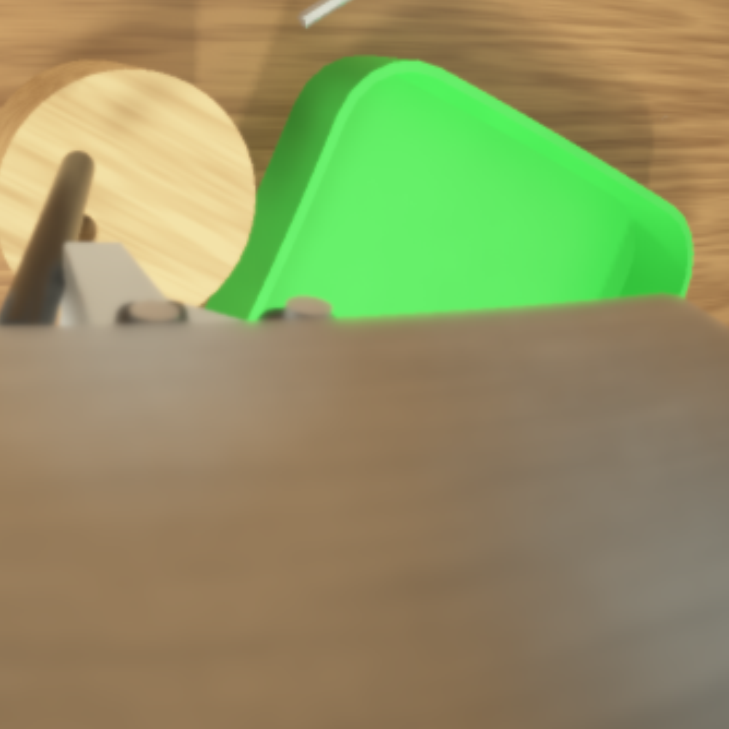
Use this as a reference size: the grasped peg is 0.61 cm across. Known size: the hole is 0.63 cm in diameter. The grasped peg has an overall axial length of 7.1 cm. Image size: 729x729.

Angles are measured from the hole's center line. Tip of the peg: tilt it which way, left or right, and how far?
13° to the left
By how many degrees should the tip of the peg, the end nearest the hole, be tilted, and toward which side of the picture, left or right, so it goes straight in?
13° to the left
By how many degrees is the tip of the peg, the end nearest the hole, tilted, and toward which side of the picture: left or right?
13° to the right
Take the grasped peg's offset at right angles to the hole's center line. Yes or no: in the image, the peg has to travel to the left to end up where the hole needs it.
No
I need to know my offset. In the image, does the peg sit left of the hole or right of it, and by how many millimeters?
Left of it, 3 mm
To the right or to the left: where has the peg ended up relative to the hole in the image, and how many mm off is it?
To the left, 3 mm
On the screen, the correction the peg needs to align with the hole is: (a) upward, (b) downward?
(b) downward
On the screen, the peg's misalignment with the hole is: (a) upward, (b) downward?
(a) upward
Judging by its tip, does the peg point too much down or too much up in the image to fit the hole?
up
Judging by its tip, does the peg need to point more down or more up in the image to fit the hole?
down
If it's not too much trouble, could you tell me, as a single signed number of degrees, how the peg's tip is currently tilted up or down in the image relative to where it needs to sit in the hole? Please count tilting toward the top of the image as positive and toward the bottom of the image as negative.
+6°
